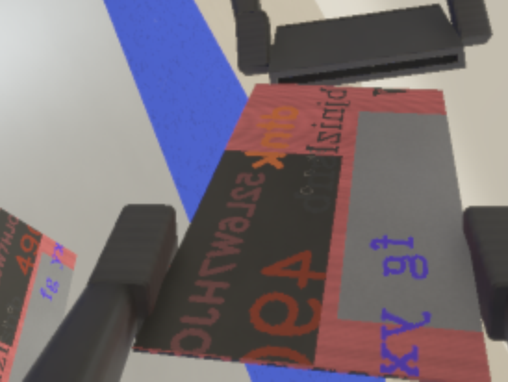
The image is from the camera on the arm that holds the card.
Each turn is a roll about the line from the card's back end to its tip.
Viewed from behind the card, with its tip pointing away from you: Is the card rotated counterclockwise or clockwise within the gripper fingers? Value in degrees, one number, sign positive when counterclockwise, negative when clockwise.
2
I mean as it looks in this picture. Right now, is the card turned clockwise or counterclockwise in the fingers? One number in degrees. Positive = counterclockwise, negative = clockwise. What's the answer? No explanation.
2
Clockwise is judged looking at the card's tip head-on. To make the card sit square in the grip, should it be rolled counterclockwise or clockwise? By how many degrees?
Counterclockwise, 2°
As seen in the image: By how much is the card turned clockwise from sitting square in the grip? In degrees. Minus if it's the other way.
-2
